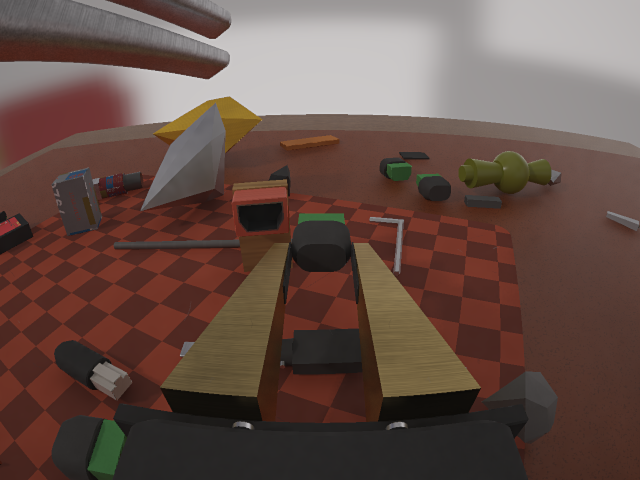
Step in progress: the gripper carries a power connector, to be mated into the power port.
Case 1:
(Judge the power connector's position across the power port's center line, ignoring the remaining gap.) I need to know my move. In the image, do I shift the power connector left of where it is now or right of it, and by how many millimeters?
Left of it, 30 mm

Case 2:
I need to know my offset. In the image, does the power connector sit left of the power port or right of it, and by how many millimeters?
Right of it, 30 mm

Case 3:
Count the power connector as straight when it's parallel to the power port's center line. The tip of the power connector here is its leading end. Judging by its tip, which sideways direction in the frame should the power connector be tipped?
Left

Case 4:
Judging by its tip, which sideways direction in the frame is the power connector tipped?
Right

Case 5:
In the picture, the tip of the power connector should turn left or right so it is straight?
left

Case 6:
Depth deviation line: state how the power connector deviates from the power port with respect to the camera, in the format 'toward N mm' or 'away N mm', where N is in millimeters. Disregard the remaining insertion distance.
away 4 mm

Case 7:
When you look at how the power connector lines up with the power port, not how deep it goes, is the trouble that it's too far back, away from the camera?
Yes

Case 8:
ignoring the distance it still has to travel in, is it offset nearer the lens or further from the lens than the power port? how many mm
further from the lens, 4 mm
